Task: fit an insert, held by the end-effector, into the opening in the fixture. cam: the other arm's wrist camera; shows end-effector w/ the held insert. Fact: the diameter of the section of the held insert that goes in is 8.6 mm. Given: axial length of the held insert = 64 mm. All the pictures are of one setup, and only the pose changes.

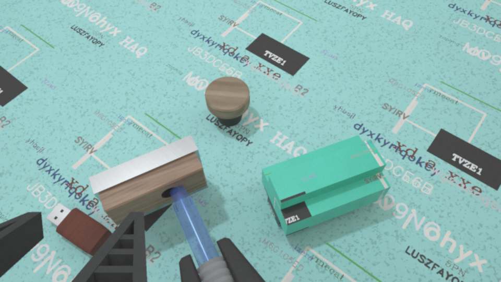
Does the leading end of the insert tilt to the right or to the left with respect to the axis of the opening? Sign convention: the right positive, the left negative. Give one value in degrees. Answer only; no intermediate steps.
-1
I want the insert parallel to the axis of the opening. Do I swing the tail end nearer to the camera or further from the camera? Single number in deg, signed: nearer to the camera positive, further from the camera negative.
0
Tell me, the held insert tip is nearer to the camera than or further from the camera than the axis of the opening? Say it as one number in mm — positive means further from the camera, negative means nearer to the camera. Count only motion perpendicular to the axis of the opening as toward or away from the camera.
-0.1
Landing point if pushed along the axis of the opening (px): (176, 189)

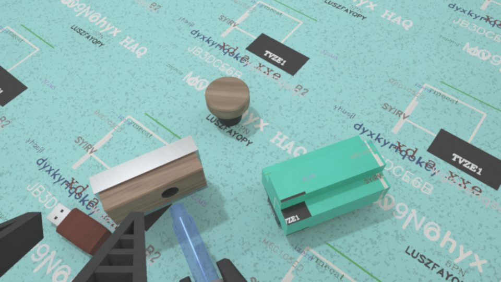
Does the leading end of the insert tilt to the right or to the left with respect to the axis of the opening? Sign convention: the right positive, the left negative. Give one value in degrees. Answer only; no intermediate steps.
0
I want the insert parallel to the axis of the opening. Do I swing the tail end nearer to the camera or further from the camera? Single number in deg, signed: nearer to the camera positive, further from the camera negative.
0
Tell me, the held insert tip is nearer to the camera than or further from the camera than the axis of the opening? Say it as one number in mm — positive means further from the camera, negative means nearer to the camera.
0.0
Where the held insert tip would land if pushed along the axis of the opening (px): (170, 192)

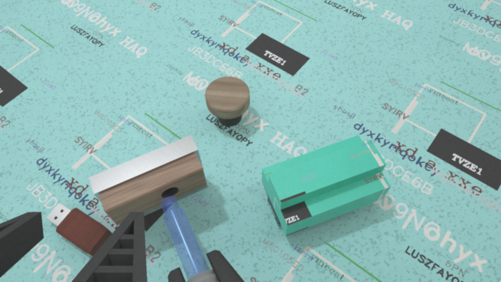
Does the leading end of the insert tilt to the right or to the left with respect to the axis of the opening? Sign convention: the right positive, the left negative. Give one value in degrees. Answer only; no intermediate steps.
0
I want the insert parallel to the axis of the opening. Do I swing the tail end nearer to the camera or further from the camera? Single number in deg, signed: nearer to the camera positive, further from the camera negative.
0
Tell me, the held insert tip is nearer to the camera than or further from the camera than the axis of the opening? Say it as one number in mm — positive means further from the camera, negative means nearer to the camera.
0.1
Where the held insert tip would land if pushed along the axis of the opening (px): (165, 194)

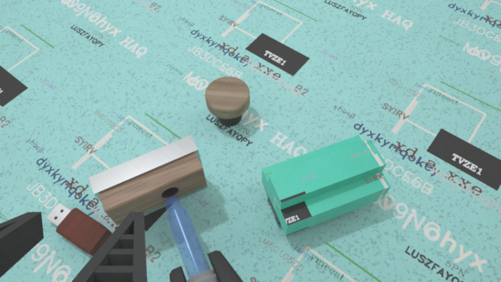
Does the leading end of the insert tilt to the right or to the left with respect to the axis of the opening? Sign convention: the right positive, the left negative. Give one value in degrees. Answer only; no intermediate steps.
2
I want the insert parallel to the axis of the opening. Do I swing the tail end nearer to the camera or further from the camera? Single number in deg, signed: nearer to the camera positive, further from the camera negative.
1
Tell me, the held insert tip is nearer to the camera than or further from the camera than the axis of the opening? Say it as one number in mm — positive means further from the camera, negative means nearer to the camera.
4.1
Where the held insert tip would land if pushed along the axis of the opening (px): (170, 196)

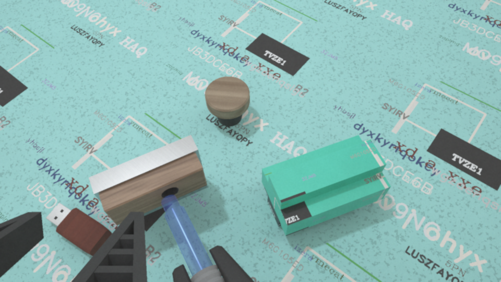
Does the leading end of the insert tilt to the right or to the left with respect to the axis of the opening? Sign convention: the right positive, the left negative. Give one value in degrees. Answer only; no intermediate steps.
-3
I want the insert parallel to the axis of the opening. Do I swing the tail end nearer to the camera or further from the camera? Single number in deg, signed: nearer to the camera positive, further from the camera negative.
0
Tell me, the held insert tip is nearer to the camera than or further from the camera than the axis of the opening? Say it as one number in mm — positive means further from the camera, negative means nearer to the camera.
1.8
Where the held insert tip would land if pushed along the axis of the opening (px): (166, 195)

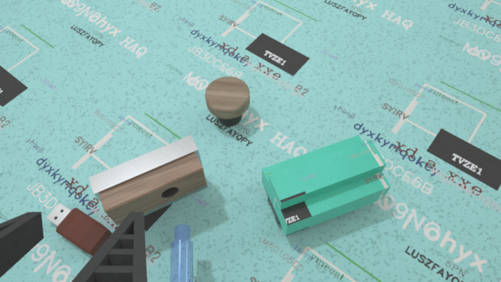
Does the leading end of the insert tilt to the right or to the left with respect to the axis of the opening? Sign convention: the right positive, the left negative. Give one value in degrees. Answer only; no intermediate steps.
22
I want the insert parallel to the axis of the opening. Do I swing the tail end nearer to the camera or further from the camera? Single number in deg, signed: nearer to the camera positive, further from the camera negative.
1
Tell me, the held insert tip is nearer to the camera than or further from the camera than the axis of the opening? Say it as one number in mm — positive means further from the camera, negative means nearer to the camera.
2.8
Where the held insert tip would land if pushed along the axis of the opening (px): (169, 195)

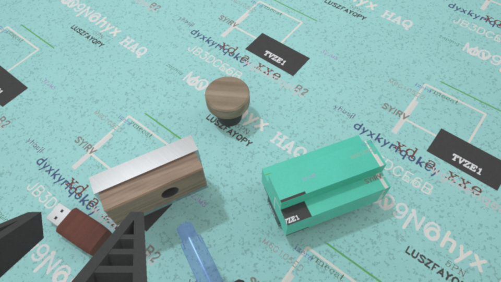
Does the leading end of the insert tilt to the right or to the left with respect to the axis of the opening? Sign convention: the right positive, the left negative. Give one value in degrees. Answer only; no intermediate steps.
-2
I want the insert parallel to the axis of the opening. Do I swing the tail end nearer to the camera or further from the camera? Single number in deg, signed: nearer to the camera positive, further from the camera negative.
0
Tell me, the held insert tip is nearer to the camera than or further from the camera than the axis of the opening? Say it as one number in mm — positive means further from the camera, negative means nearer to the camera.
-2.9
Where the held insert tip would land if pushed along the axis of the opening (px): (168, 190)
